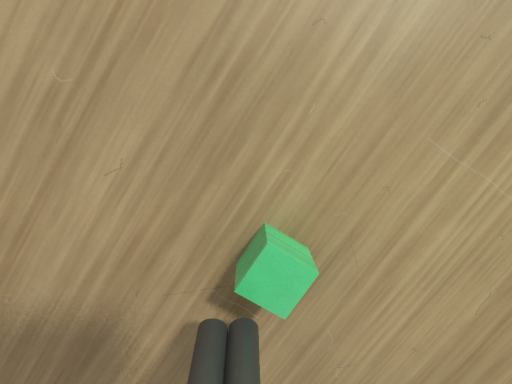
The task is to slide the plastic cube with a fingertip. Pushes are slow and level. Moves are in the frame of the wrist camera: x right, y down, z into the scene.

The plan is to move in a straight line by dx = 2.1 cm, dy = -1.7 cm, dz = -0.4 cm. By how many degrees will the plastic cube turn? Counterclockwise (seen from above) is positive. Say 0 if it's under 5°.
33

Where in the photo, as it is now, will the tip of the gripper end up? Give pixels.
(279, 298)

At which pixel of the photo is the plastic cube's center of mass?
(274, 268)
